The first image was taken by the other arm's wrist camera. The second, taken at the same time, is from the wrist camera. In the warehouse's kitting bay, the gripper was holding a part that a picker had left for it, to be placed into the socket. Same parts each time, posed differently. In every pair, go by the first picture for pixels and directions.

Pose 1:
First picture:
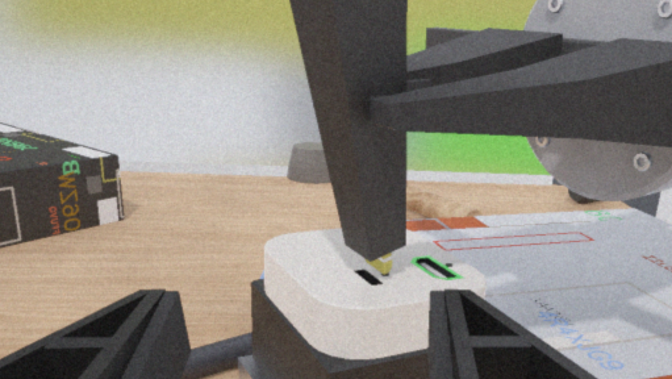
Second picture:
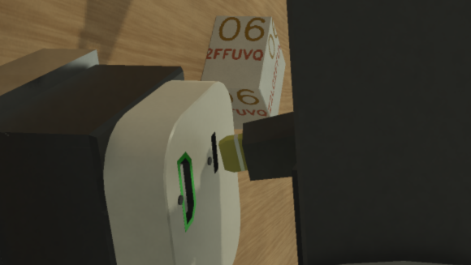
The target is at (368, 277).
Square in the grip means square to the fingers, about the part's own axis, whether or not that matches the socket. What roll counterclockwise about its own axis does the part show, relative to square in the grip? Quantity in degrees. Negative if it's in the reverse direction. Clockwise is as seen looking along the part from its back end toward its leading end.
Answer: 0
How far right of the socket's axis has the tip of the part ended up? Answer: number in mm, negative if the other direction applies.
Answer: 2
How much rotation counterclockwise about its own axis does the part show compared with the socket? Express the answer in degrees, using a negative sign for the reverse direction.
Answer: 8
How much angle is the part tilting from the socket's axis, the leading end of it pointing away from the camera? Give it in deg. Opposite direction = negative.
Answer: 12
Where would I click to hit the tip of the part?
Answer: (378, 266)
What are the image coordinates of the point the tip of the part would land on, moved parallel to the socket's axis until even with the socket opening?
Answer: (377, 276)

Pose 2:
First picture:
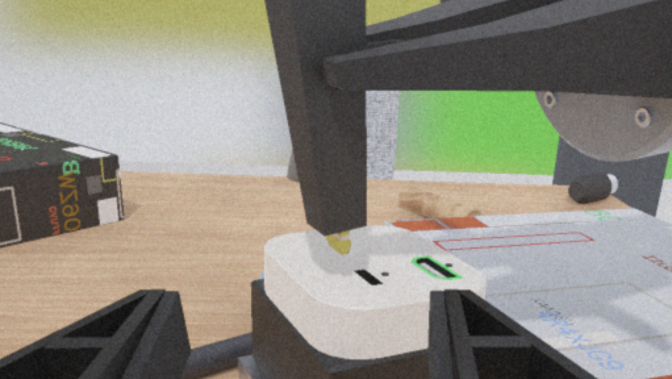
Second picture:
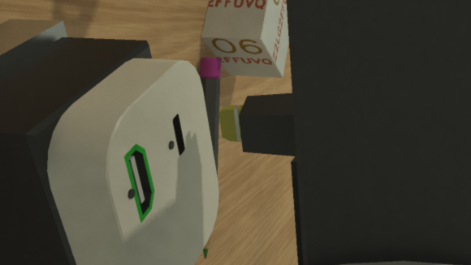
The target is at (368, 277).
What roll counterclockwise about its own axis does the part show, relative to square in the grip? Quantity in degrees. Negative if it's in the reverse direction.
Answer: 0
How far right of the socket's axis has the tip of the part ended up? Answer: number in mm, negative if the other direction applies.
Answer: -7
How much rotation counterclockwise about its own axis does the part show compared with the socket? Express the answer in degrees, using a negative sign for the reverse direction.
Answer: 0
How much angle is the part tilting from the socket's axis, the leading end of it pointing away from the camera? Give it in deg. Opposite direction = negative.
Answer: 2
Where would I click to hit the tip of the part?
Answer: (338, 249)
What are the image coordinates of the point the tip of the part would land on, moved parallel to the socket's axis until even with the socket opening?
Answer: (337, 280)

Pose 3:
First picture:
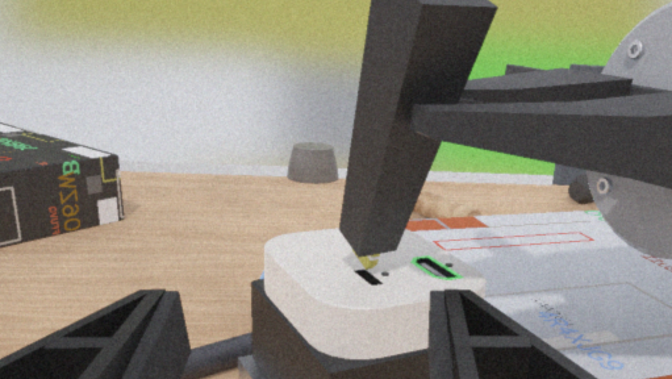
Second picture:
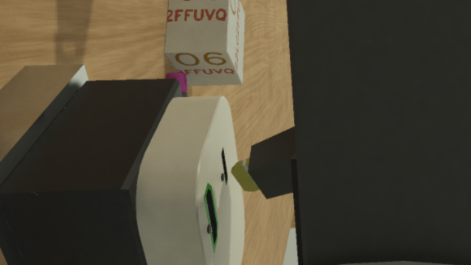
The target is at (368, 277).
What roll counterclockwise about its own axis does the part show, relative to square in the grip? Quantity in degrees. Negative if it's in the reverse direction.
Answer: 7
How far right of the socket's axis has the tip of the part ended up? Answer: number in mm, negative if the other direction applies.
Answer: -2
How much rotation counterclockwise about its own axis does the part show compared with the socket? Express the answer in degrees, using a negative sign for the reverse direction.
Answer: 5
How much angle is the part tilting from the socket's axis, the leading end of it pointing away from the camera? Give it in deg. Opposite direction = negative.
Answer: 19
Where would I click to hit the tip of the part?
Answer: (362, 259)
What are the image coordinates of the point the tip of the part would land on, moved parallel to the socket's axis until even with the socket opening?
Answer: (361, 271)

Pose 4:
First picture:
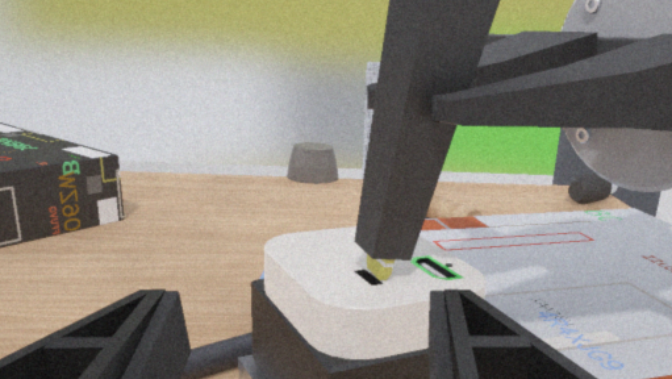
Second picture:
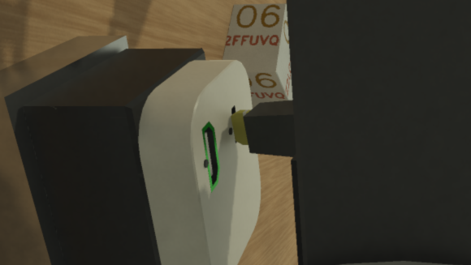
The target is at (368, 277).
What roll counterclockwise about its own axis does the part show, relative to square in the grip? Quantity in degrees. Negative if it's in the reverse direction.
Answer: -7
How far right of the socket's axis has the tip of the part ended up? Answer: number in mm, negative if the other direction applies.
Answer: 2
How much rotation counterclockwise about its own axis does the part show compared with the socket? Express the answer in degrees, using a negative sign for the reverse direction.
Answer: -1
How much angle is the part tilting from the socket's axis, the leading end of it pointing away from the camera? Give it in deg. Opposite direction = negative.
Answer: 0
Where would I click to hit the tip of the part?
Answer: (376, 274)
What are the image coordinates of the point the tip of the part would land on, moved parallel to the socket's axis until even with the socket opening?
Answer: (376, 276)
